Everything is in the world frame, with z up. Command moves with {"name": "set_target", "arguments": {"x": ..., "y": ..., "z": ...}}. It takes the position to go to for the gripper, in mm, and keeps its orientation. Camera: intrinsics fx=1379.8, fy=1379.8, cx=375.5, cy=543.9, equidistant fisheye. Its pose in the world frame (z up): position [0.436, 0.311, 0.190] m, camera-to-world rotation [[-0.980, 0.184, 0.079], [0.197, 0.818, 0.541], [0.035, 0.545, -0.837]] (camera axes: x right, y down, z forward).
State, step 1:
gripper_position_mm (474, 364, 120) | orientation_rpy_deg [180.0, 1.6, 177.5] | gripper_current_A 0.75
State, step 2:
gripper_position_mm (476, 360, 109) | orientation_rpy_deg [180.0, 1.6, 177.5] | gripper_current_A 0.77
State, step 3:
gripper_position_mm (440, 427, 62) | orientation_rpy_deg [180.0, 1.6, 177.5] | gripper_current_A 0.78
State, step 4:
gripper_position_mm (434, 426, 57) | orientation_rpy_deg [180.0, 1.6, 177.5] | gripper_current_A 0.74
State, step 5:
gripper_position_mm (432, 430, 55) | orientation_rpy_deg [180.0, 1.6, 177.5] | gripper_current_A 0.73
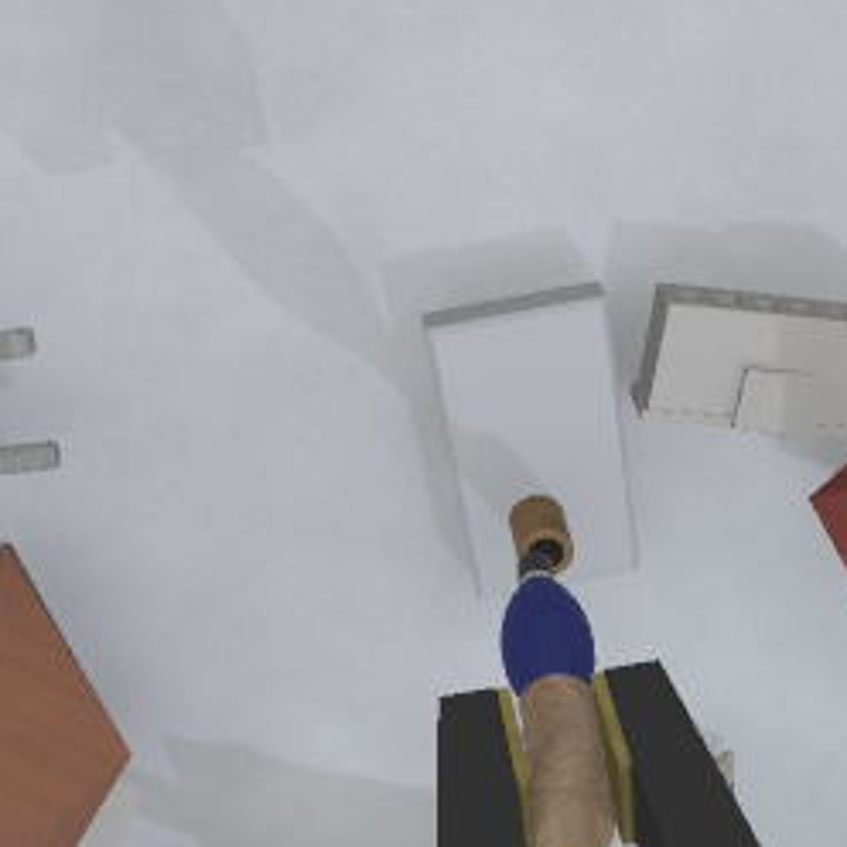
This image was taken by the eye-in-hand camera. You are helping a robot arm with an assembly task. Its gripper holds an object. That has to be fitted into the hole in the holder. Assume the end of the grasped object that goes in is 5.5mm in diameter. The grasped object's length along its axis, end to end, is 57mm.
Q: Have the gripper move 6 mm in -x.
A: {"name": "set_target", "arguments": {"x": 426, "y": 430, "z": 55}}

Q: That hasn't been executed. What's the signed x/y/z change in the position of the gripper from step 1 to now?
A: (-42, 66, -65)
